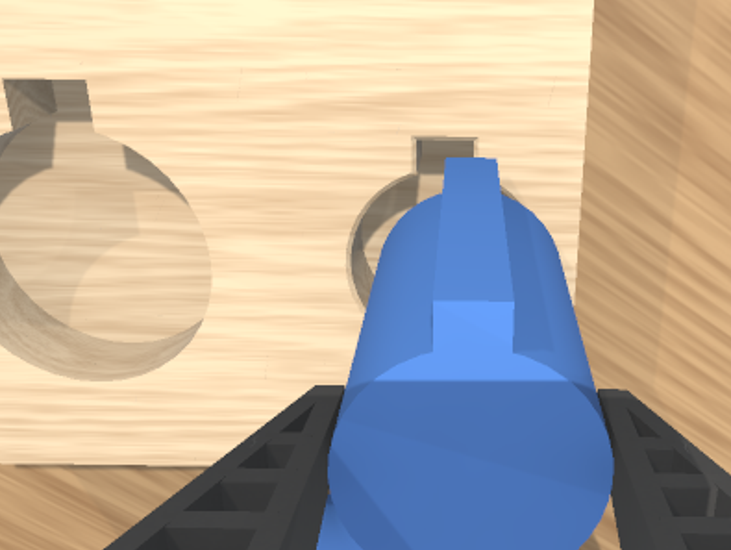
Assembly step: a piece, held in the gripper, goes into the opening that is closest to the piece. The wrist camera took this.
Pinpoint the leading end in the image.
x=469, y=280

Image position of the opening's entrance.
x=445, y=267

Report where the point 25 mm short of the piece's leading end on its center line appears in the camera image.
x=470, y=325

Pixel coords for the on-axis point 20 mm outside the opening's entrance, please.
x=441, y=299

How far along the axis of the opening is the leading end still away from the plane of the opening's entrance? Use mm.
3.6 mm

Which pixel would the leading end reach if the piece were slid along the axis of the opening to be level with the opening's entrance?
x=469, y=274

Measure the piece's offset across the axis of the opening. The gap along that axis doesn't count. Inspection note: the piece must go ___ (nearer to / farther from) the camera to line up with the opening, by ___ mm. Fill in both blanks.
Nearer to, 1.4 mm

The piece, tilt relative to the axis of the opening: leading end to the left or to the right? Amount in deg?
1° left

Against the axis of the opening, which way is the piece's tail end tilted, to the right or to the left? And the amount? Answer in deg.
1° right
